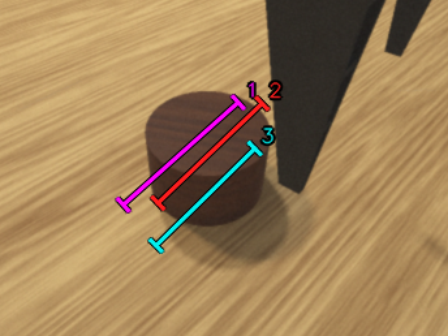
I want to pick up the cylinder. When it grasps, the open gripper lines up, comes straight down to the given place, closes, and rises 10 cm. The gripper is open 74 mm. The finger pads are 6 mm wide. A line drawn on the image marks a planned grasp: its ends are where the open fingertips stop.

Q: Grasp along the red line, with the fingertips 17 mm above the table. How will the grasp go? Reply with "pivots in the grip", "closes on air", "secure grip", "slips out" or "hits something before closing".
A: secure grip
